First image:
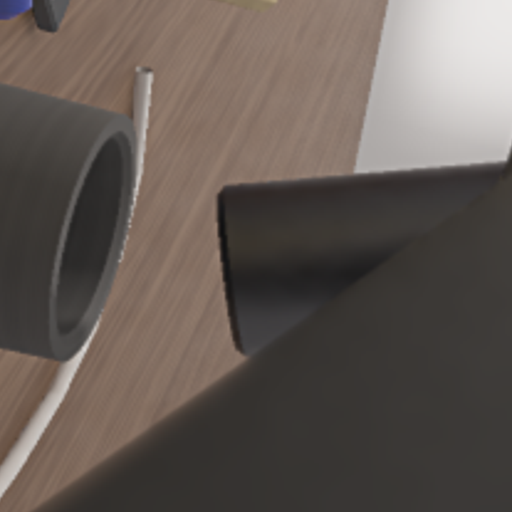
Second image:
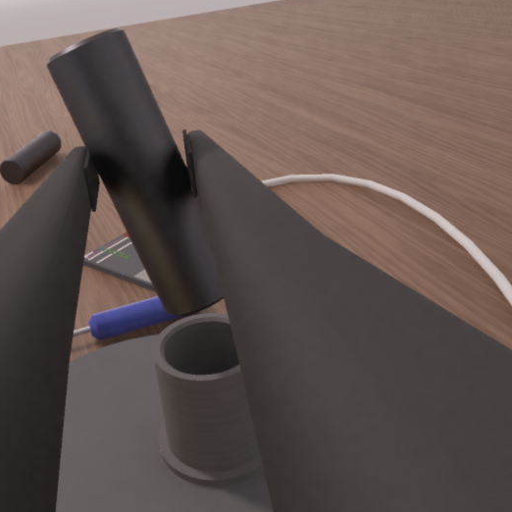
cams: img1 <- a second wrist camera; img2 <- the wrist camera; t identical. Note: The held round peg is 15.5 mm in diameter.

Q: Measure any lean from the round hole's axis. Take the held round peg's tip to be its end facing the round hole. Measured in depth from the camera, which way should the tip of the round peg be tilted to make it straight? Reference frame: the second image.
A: Away from the camera
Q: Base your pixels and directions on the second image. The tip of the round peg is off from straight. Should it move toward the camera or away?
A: away
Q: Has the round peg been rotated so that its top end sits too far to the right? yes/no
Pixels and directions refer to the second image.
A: no
